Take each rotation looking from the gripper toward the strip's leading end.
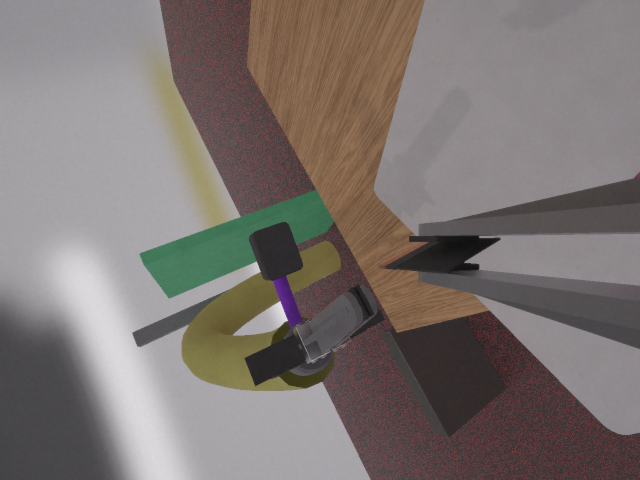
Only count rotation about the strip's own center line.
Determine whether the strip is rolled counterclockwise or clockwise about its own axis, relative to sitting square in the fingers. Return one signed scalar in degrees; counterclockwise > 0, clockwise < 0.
+23
